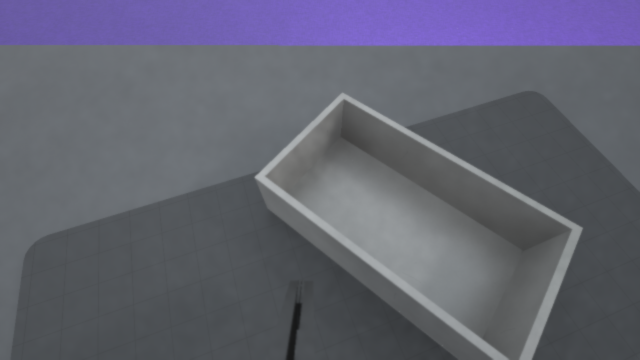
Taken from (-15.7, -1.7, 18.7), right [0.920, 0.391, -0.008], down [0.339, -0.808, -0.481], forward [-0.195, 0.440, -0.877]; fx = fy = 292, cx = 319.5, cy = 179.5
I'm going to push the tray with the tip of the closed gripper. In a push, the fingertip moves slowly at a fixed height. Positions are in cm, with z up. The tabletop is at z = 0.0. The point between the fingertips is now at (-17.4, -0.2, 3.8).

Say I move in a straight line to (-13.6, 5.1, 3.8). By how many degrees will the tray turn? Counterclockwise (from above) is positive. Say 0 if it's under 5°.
11
